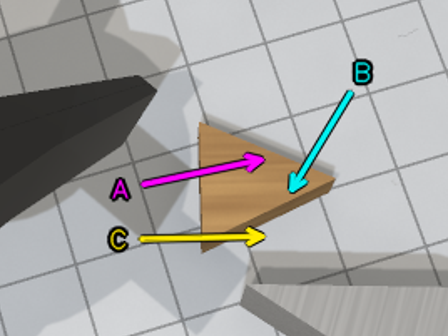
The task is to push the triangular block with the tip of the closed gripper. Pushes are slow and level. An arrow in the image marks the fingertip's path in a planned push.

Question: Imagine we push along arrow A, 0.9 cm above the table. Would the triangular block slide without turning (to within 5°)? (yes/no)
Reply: no
